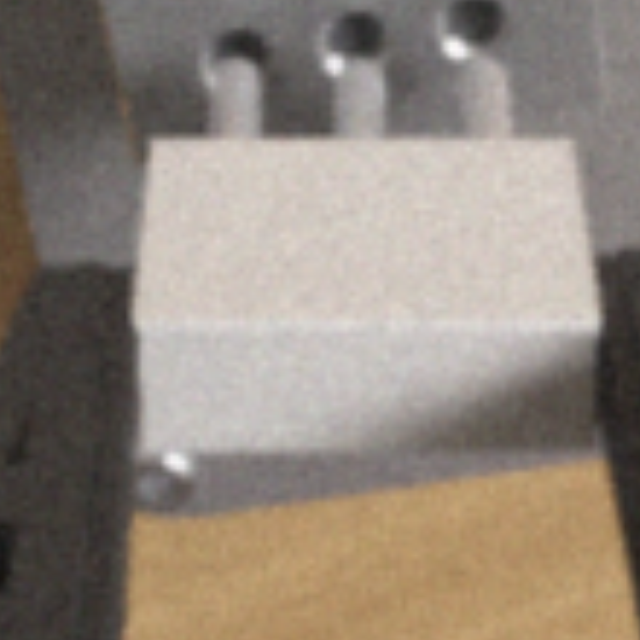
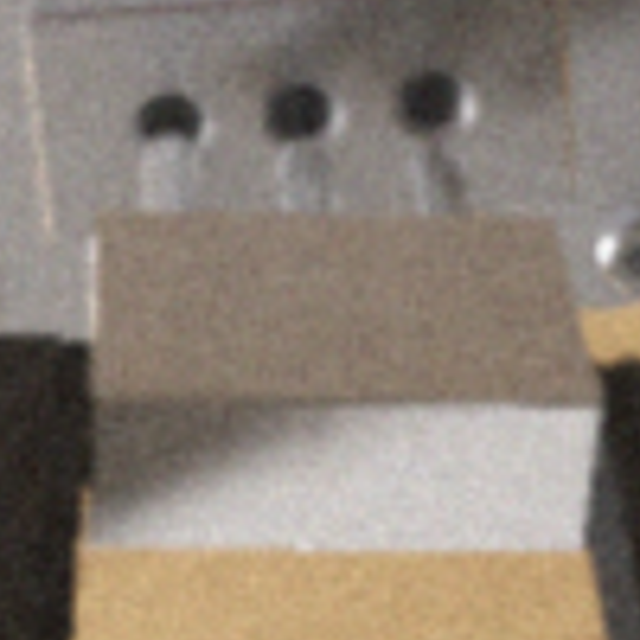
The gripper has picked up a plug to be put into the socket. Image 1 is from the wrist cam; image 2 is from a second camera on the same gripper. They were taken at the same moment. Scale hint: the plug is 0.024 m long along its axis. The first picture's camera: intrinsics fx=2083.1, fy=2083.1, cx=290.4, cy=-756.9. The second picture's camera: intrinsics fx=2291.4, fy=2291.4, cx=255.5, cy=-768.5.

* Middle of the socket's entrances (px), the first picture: (355, 43)
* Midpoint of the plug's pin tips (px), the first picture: (358, 79)
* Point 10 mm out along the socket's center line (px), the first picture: (364, 147)
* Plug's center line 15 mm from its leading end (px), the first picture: (363, 257)
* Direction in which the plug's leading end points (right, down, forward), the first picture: [0.01, -0.31, 0.95]
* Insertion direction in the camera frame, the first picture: [-0.02, -0.28, 0.96]
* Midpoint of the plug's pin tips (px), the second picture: (305, 161)
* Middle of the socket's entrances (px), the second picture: (302, 116)
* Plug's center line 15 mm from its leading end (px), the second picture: (327, 342)
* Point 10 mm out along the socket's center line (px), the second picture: (309, 231)
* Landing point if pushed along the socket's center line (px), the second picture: (302, 119)
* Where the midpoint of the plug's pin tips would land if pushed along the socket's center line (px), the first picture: (355, 41)
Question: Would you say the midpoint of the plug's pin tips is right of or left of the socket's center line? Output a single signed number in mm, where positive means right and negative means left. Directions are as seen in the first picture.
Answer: 0.0
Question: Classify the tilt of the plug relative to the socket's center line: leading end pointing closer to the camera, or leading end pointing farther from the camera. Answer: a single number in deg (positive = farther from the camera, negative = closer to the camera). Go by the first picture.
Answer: -2
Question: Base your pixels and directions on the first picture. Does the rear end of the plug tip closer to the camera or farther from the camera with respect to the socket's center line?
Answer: Farther
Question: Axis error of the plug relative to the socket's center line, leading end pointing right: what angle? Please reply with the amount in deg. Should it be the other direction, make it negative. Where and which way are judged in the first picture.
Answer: 2
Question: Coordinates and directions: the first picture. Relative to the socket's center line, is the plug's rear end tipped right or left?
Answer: Left
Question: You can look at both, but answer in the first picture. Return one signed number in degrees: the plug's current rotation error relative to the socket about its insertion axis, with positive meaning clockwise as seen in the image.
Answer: 8
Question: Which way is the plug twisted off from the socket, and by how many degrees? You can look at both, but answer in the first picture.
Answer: Clockwise, 8°
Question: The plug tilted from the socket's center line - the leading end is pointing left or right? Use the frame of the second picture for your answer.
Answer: Left
